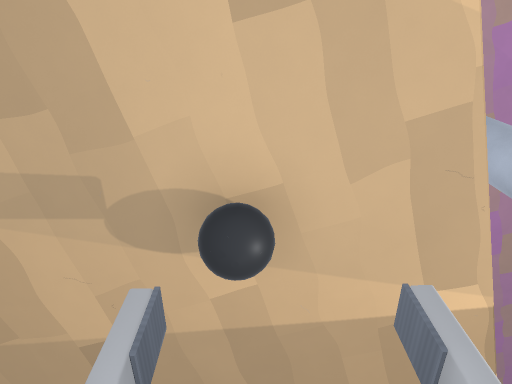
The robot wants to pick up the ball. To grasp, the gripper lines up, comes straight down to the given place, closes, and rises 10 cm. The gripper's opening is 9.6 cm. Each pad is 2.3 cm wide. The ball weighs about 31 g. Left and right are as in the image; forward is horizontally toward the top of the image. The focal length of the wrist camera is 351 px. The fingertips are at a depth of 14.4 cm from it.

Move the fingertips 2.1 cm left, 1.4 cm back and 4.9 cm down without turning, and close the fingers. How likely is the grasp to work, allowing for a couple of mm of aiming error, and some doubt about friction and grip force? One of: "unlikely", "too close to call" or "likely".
unlikely

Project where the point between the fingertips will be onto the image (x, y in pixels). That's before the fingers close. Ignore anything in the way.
[235, 261]
